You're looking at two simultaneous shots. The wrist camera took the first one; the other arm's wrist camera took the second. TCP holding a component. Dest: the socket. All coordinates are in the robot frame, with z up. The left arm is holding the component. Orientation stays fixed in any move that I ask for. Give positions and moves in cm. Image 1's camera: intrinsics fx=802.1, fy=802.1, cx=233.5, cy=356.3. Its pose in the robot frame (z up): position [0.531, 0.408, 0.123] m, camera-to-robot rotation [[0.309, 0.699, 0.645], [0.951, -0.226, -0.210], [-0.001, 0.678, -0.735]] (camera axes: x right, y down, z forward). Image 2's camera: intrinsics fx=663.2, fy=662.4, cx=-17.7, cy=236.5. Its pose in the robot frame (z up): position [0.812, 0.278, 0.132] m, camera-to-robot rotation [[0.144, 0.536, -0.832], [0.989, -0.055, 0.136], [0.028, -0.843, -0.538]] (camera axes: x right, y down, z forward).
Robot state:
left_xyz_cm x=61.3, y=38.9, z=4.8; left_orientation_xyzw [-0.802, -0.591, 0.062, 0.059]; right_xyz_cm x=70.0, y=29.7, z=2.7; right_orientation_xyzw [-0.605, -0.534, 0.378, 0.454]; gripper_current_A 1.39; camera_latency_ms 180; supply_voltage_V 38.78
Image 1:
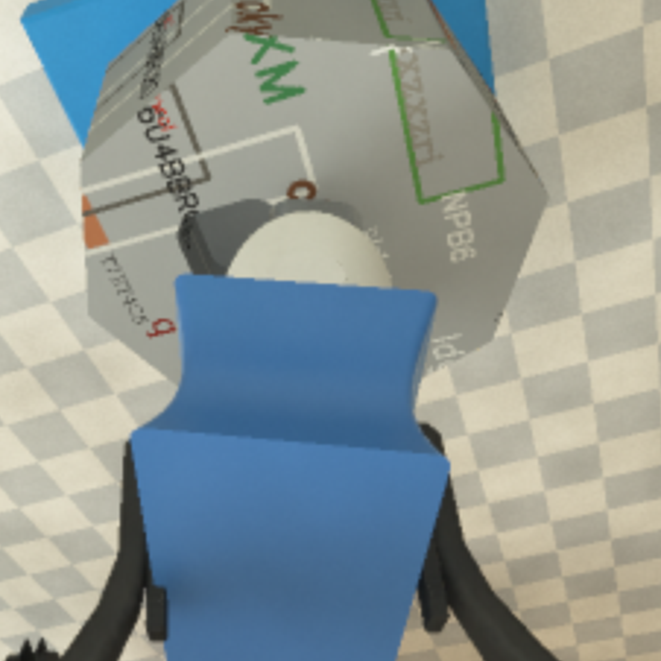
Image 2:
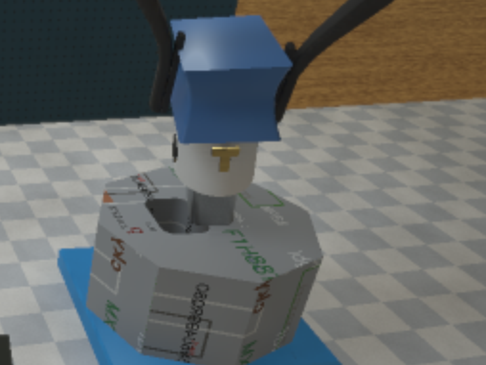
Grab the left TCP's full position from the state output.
x=61.3, y=38.9, z=4.8
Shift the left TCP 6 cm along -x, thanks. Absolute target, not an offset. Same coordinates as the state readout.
x=55.3, y=38.9, z=4.8
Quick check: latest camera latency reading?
180 ms
